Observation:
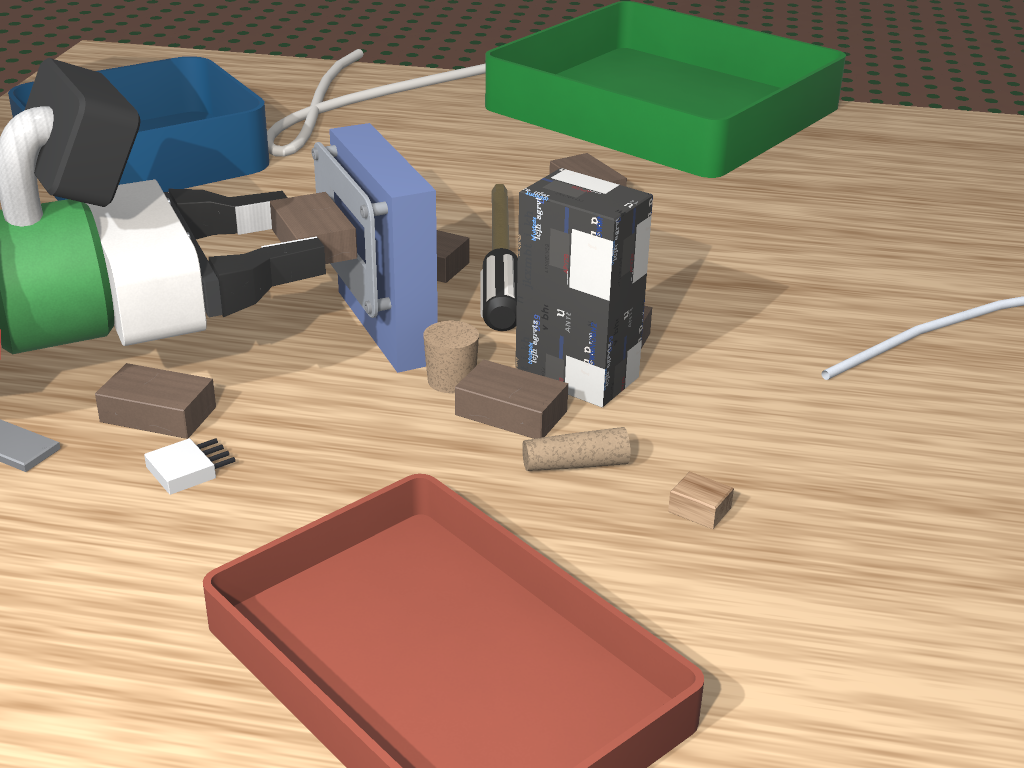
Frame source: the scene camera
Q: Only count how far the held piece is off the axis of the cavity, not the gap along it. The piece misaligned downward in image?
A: No
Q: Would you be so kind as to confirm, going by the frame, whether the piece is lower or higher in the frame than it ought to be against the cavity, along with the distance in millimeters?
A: Higher, 2 mm
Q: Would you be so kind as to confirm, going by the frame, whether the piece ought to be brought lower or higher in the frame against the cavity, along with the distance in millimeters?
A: Lower, 2 mm
